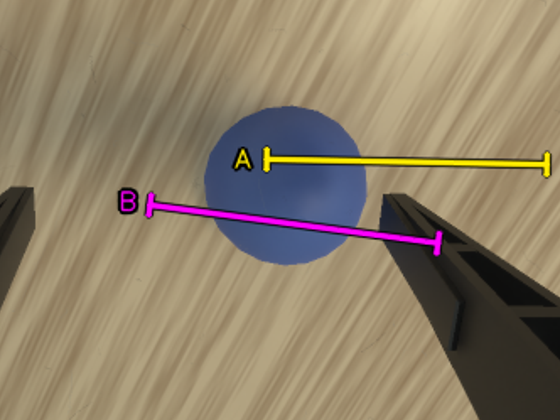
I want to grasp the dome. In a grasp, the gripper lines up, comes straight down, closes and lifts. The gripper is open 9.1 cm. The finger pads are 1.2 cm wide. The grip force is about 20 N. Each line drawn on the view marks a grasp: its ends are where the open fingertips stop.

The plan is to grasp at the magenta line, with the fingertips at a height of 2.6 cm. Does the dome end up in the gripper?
No
